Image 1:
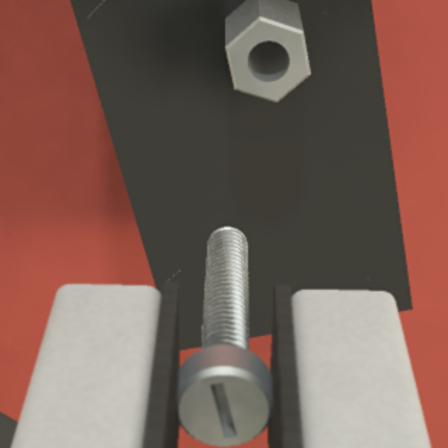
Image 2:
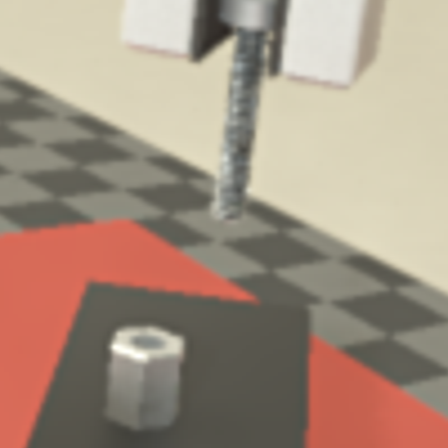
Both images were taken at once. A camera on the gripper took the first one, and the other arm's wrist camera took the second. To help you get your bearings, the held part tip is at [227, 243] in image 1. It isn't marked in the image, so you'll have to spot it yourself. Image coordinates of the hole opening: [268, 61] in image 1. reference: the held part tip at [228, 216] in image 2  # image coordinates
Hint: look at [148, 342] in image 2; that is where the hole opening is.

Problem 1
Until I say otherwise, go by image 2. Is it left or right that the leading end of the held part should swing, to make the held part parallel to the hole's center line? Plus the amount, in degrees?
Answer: 0°
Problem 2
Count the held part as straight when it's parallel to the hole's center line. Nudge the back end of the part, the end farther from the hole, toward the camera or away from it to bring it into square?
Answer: Away from it
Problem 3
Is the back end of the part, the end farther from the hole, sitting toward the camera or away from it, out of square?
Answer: Toward the camera
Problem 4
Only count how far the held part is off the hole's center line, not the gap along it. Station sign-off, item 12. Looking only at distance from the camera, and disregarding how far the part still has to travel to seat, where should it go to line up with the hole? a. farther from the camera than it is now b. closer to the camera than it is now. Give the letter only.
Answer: b
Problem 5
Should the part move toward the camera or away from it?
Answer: toward
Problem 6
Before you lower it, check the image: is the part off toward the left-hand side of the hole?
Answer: No
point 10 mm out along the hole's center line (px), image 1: [271, 86]
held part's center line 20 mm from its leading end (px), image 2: [242, 107]
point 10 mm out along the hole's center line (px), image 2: [154, 287]
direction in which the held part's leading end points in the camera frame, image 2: [-0.10, 0.89, 0.44]
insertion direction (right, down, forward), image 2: [-0.10, 0.91, 0.41]
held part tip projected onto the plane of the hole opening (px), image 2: [217, 307]
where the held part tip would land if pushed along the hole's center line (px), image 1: [227, 190]
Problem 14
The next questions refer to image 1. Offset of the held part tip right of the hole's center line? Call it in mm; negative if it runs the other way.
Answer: -7
